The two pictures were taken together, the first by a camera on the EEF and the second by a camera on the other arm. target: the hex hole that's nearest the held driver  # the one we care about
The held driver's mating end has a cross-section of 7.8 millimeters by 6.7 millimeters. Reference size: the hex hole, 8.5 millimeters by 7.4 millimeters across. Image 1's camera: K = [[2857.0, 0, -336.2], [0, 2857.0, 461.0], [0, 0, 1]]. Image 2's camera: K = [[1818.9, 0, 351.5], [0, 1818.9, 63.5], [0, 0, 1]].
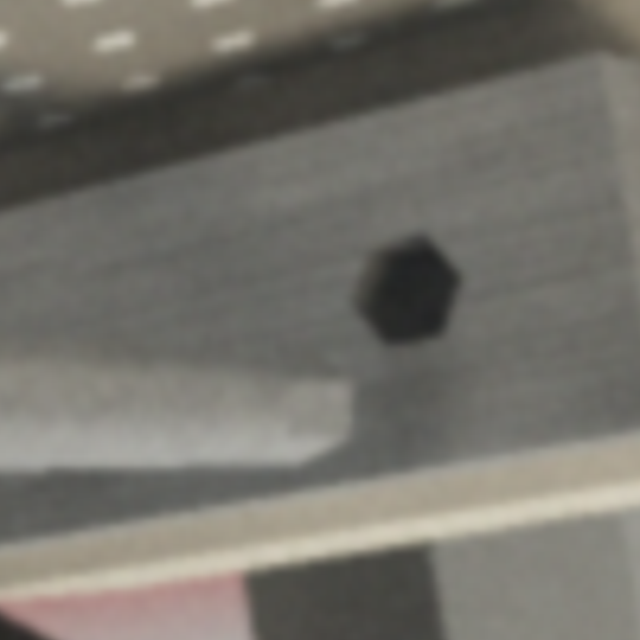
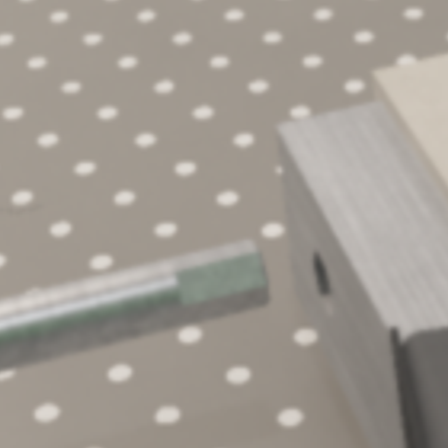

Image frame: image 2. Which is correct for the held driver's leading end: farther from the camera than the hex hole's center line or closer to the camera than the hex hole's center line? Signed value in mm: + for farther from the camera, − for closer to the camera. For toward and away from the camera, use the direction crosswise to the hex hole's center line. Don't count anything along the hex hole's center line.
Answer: -8
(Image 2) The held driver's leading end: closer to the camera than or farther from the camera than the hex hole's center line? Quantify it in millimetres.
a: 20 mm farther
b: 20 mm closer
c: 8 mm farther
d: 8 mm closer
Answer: d
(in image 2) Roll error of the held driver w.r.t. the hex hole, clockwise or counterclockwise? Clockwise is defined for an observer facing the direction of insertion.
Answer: Counterclockwise
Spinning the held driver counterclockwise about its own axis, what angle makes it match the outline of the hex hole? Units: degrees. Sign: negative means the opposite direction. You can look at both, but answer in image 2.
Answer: -14
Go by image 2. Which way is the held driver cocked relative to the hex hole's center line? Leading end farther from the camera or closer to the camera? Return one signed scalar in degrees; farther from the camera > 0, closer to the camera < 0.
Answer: 0
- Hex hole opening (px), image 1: (406, 290)
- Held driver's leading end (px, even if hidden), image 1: (309, 405)
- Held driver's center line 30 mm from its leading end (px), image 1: (77, 403)
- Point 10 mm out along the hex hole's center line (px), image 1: (339, 285)
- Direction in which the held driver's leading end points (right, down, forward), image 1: [0.64, -0.01, 0.77]
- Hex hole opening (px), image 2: (323, 282)
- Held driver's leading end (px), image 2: (262, 271)
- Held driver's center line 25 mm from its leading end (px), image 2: (43, 325)
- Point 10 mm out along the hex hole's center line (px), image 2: (241, 303)
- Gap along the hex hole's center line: 8 mm
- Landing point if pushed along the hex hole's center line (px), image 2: (330, 254)
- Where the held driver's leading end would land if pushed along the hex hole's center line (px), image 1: (362, 405)
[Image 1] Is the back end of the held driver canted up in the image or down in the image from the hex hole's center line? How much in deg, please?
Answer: 0°
